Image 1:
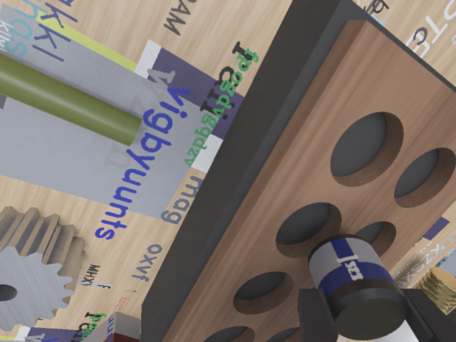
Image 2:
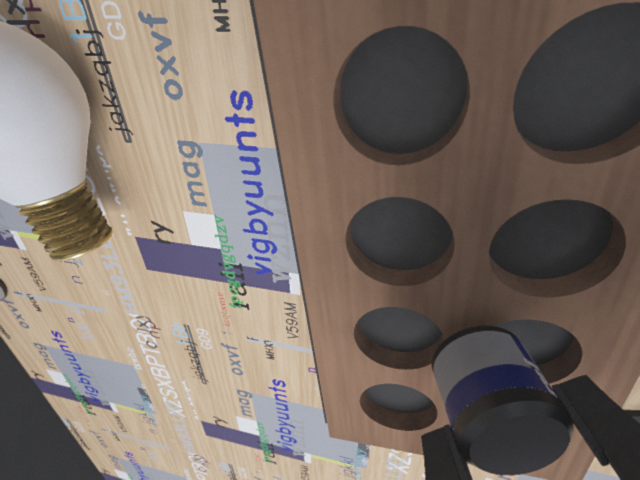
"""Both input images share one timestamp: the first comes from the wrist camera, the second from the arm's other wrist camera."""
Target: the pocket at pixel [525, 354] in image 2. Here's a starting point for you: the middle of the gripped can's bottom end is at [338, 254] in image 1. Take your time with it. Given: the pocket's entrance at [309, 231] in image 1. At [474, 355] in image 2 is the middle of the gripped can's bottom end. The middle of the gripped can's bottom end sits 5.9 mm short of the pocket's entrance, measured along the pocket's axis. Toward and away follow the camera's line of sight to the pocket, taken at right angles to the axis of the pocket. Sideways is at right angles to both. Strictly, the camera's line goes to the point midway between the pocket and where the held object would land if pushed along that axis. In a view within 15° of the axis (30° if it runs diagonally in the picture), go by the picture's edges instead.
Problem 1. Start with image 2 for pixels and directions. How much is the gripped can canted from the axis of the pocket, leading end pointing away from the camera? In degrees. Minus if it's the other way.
1
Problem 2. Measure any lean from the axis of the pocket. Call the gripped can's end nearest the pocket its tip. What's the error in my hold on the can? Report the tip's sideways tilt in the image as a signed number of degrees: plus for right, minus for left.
-15°
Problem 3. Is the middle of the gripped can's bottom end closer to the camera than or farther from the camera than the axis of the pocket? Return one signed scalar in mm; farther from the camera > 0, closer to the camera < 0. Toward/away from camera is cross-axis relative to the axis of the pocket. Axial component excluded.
-7.7
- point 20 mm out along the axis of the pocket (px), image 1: [339, 271]
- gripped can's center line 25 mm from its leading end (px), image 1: [365, 311]
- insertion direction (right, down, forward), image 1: [-0.26, -0.48, 0.84]
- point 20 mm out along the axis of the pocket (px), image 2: [540, 415]
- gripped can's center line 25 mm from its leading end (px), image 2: [512, 433]
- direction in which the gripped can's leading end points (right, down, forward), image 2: [0.00, -0.46, 0.89]
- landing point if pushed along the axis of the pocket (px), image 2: [472, 339]
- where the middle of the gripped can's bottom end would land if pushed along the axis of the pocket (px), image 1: [330, 244]
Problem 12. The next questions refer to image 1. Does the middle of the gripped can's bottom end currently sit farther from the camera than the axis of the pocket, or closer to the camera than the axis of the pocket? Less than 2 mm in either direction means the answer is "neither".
farther
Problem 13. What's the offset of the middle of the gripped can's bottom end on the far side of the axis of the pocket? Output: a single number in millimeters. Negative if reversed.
15.6
